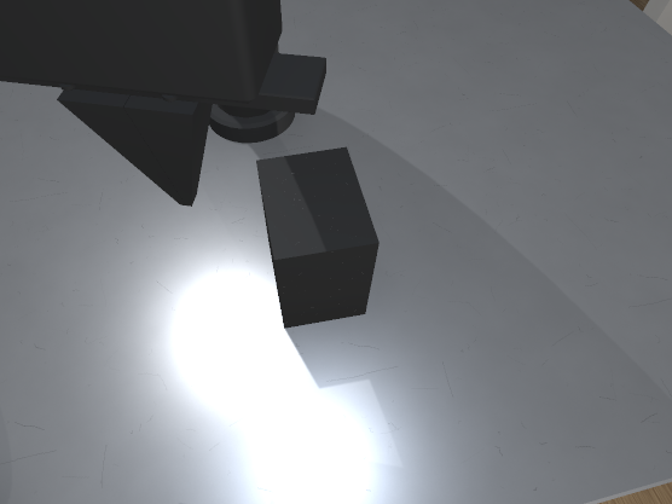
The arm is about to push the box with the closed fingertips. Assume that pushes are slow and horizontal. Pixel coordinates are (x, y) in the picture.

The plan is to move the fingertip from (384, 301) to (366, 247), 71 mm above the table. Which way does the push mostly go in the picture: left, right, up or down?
up

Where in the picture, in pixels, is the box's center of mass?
(314, 241)

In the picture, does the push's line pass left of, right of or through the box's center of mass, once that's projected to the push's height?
Right of it

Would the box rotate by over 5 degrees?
Yes.
